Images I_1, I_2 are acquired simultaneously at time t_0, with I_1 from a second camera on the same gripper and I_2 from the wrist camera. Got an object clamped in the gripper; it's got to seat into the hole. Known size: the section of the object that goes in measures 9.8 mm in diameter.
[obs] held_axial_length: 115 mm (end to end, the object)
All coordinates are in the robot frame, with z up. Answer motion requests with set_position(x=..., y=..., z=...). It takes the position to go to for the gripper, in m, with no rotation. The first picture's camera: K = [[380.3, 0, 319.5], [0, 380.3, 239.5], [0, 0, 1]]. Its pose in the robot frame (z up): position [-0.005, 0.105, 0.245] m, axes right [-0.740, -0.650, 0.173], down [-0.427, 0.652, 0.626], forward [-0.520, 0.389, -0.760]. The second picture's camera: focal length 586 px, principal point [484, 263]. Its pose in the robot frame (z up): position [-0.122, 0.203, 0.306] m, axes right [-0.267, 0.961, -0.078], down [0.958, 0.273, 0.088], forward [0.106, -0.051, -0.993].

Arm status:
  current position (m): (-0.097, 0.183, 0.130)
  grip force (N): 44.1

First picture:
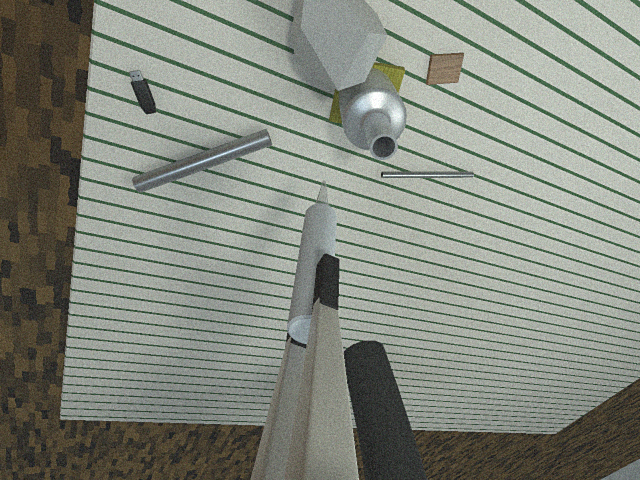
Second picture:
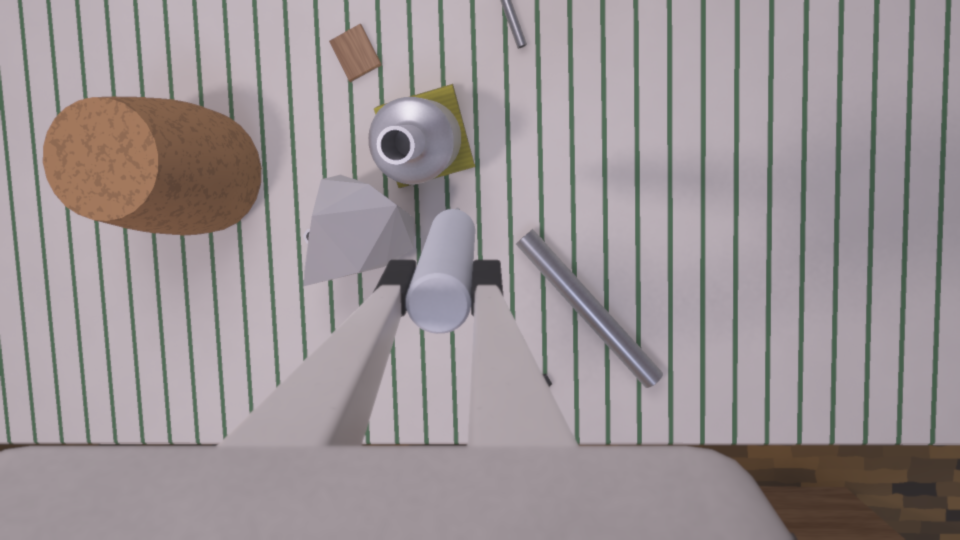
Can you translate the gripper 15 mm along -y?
set_position(x=-0.097, y=0.168, z=0.130)

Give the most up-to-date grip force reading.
44.1 N
